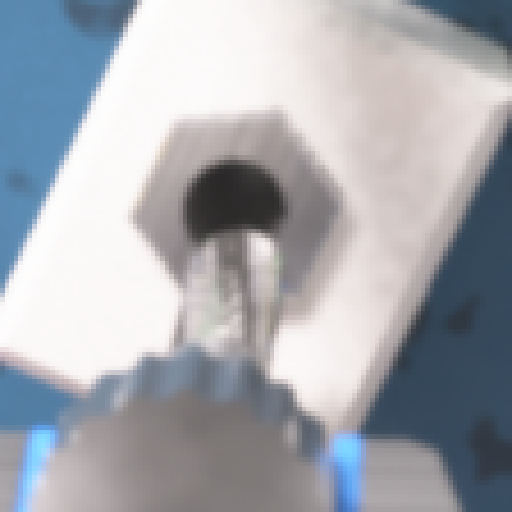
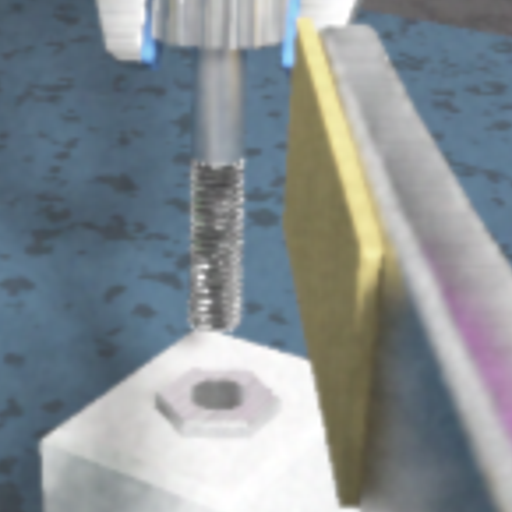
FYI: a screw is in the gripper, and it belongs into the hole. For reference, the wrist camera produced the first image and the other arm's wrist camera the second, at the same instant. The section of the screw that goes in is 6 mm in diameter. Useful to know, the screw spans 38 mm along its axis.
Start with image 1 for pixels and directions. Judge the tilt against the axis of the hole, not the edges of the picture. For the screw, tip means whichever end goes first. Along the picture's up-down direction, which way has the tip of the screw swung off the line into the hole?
Upward

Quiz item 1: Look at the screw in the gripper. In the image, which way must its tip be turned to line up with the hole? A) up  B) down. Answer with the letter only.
B

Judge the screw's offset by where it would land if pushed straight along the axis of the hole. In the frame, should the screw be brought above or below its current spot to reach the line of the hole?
Above

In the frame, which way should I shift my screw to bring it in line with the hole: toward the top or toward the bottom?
top
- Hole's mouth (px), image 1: (234, 210)
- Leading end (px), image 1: (238, 274)
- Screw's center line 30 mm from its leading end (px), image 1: (195, 465)
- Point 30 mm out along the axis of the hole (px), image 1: (195, 318)
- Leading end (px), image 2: (214, 322)
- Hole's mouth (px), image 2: (218, 394)
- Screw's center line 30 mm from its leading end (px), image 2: (219, 58)
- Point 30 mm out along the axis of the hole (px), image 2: (218, 143)
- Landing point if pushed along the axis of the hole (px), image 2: (214, 382)
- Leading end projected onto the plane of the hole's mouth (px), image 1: (246, 249)
